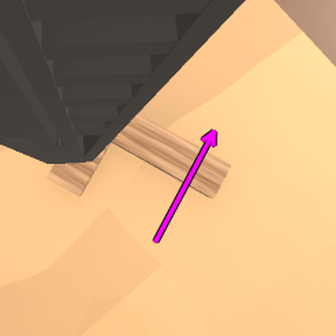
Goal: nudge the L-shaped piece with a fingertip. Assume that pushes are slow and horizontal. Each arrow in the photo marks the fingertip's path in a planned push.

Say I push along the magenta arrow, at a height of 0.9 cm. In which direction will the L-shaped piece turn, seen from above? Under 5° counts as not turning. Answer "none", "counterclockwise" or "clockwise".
counterclockwise
